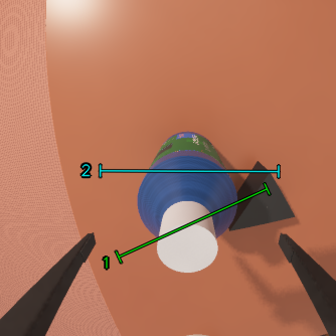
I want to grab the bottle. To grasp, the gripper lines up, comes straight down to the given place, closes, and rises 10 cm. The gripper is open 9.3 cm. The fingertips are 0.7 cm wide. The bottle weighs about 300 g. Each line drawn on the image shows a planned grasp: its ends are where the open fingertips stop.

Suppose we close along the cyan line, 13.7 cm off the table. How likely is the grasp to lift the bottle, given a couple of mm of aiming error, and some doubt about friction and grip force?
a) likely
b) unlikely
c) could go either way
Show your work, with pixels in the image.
Open fingertips: [100, 170] and [278, 171]
Way in: clear.
Between the pads: nothing. They close 1.3 cm to the side of it.
Answer: b
